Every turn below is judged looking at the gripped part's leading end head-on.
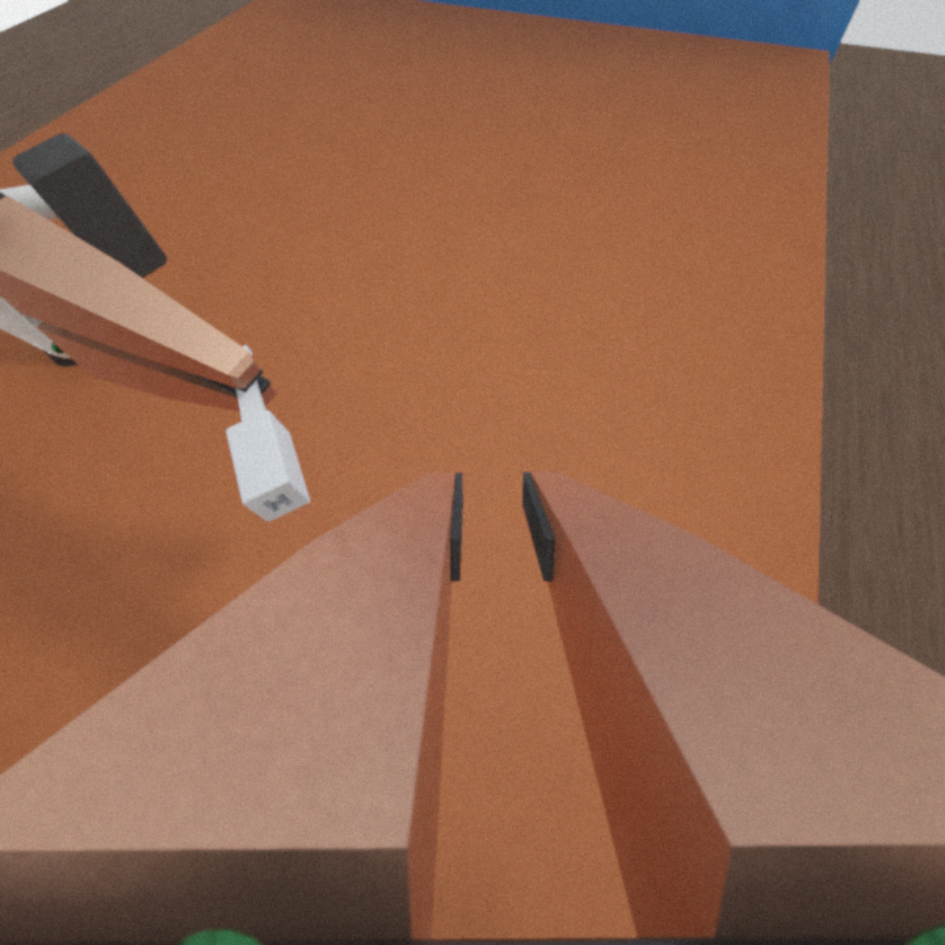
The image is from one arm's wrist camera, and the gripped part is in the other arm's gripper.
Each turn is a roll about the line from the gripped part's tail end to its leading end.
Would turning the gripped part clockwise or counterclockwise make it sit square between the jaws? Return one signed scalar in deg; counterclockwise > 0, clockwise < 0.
-5
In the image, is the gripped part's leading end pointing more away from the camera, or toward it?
toward
